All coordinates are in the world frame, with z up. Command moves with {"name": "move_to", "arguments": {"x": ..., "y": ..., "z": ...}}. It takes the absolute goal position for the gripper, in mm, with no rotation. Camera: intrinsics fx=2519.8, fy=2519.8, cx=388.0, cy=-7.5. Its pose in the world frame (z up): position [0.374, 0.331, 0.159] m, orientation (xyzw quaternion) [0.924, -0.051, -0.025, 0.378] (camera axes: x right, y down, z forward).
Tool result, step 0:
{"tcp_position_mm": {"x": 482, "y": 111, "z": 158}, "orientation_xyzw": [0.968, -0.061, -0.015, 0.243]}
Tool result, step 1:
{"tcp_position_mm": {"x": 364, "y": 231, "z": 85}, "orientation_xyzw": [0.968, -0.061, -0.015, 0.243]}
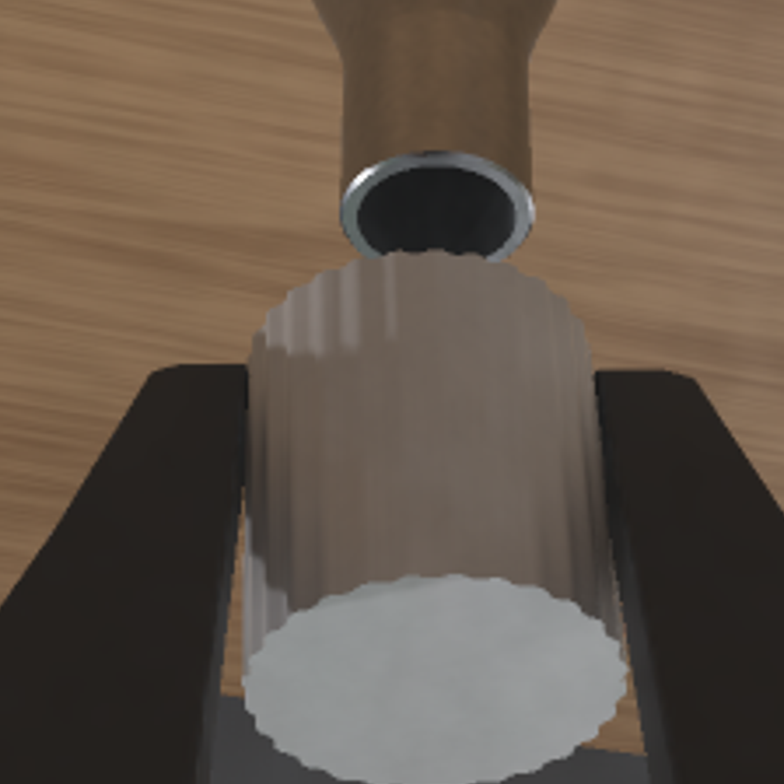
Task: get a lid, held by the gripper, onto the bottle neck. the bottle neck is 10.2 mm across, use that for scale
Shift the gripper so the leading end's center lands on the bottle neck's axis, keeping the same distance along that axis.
{"name": "move_to", "arguments": {"x": 365, "y": 230, "z": 85}}
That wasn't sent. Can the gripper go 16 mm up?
{"name": "move_to", "arguments": {"x": 364, "y": 231, "z": 101}}
